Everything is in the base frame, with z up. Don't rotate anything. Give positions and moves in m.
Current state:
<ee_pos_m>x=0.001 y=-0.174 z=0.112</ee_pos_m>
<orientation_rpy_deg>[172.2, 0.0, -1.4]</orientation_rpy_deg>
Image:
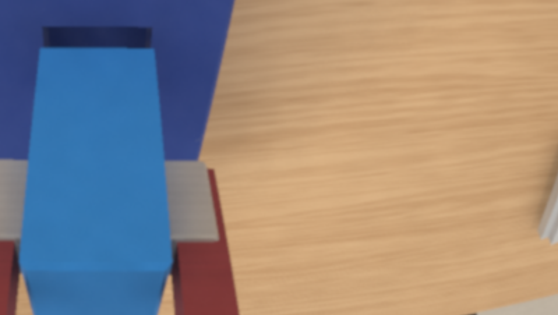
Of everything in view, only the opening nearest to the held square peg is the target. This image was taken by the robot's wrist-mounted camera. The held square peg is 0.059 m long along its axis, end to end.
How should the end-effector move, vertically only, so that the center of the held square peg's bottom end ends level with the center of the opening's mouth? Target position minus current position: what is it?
x=0.000 y=0.000 z=-0.007
